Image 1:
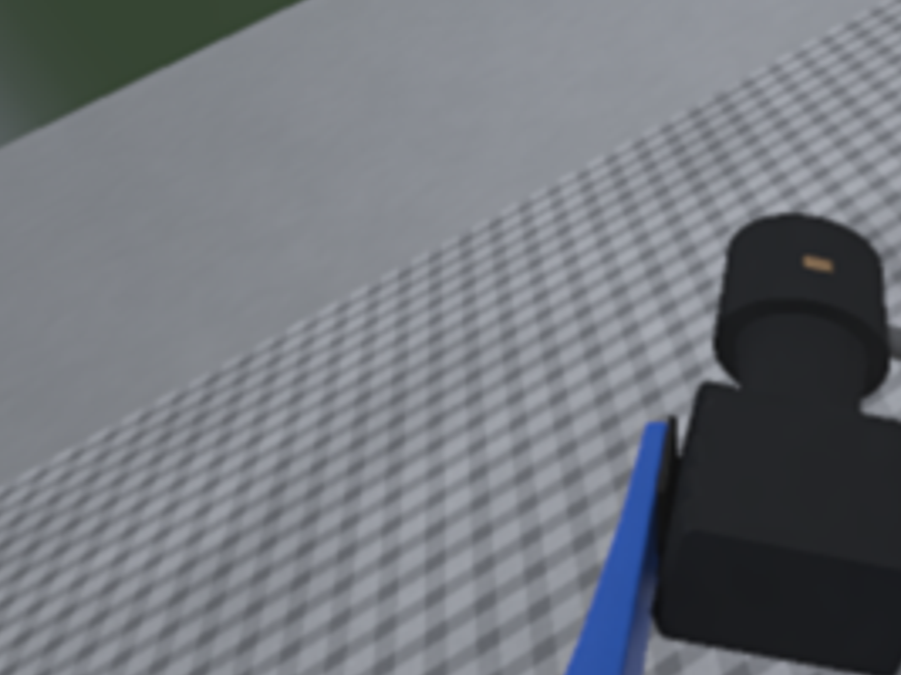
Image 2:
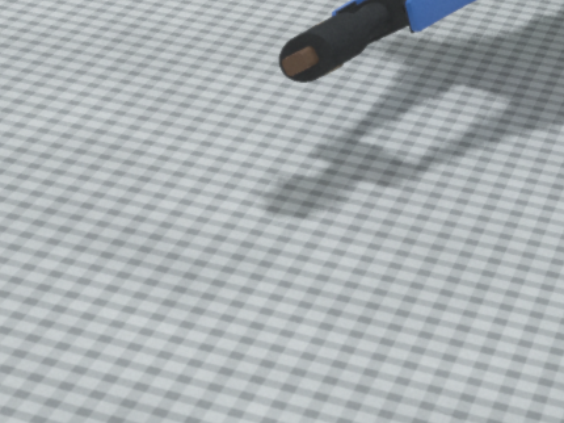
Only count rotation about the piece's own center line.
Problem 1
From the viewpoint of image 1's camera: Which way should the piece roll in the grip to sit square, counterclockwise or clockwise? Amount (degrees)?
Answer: Counterclockwise, 13.7°
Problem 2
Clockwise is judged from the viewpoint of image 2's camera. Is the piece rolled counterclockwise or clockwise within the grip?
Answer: Counterclockwise
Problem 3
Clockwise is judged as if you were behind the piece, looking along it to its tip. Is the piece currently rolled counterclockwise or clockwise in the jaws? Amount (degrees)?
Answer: Clockwise, 13.7°
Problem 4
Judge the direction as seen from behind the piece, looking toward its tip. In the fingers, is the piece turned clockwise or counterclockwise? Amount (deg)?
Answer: Clockwise, 13.7°
